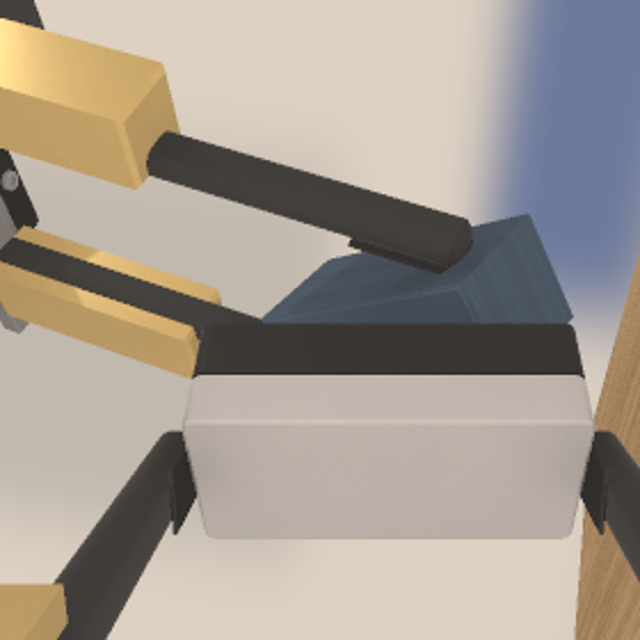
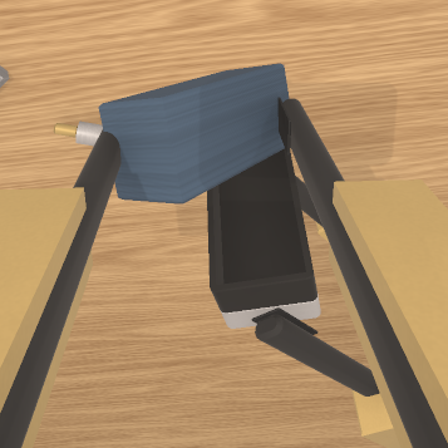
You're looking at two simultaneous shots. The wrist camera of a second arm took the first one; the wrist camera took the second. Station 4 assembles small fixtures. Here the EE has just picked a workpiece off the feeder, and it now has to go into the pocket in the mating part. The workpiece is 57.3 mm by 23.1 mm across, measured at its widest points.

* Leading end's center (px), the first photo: (375, 353)
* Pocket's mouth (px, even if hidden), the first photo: (388, 385)
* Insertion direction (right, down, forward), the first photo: [0.00, 0.73, -0.68]
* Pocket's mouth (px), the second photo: (251, 195)
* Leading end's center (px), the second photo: (215, 169)
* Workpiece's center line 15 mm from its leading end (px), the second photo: (206, 119)
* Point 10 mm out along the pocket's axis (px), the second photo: (245, 175)
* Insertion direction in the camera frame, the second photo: [0.23, 0.70, 0.67]
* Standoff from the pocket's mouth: 17.9 mm
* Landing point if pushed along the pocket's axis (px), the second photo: (228, 205)
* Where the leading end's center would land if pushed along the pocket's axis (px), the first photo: (374, 416)
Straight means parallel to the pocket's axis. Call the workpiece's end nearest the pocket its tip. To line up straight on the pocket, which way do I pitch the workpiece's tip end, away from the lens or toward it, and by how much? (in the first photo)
Toward the lens, 2°
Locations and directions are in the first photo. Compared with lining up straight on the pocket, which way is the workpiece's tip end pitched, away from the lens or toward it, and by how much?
Away from the lens, 2°
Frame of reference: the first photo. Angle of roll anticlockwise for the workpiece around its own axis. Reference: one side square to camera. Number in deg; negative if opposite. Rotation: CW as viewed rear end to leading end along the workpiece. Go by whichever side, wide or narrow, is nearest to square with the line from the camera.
+26
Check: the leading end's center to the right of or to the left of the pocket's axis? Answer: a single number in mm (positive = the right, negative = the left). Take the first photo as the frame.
-2.6
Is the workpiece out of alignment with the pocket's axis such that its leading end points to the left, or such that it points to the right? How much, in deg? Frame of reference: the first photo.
33 deg left
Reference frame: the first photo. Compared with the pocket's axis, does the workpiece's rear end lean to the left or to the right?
Right
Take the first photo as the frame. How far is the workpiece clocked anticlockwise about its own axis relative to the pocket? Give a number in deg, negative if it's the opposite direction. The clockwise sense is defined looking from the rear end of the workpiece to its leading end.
-32
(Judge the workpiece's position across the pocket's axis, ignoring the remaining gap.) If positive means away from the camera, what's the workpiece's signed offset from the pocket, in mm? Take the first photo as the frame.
+7.8 mm
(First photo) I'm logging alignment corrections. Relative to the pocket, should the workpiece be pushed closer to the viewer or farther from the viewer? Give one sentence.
It should be pushed closer to the viewer.
